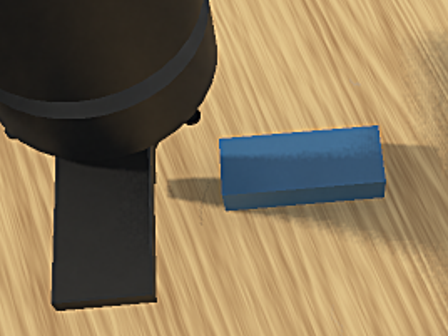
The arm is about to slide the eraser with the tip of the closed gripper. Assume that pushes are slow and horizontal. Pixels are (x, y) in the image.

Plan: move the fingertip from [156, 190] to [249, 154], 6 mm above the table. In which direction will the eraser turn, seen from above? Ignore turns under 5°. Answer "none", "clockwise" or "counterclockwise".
clockwise
